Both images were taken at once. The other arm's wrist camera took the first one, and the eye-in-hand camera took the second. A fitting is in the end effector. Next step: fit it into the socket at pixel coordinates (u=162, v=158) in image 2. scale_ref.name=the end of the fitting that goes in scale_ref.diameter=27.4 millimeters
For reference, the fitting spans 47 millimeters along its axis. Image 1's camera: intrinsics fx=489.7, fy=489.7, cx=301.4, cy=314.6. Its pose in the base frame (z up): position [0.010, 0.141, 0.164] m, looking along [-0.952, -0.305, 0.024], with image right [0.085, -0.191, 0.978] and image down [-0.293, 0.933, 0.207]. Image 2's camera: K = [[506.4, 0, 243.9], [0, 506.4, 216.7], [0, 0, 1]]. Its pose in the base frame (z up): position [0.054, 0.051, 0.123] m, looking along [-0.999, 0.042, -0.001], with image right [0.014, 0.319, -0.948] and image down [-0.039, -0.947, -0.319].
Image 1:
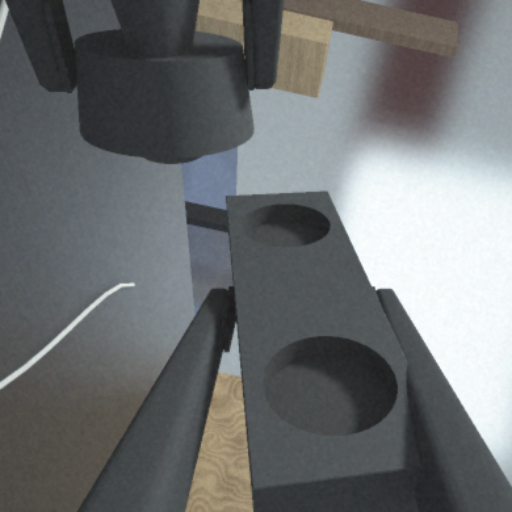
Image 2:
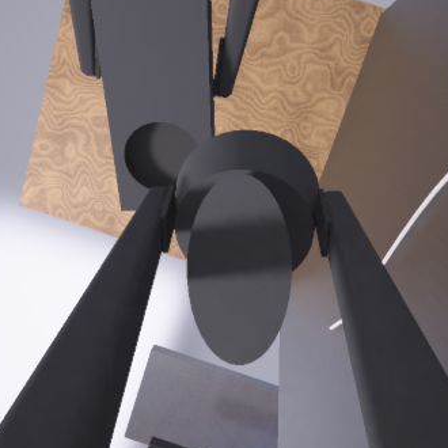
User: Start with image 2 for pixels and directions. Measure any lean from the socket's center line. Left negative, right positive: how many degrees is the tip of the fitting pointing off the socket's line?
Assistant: 2.3°
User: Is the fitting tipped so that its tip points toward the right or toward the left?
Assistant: Its tip points toward the right.
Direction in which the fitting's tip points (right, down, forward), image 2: [0.05, -0.53, 0.85]
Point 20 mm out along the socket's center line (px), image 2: (153, 185)
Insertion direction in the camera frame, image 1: [-0.02, 0.78, 0.63]
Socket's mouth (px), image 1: (285, 224)
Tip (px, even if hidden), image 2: (248, 186)
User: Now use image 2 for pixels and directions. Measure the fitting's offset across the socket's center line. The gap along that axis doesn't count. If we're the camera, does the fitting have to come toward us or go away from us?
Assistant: away from us
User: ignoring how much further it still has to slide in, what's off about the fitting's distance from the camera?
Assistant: it's too close
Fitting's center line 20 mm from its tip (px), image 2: (245, 220)
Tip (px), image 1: (172, 152)
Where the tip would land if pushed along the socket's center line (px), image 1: (184, 233)
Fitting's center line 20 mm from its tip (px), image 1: (164, 69)
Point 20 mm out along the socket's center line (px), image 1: (286, 160)
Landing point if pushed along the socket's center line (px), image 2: (249, 153)
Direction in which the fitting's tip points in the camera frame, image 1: [-0.06, 0.78, 0.62]
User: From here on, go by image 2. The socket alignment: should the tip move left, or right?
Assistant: Left
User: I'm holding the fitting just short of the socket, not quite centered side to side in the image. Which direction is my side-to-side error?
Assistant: Rightward.
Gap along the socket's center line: 24.5 mm
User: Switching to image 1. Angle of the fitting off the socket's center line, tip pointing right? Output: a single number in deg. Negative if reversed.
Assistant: -2.3
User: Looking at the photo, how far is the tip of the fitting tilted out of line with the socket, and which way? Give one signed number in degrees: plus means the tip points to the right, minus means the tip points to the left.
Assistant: -2.3°
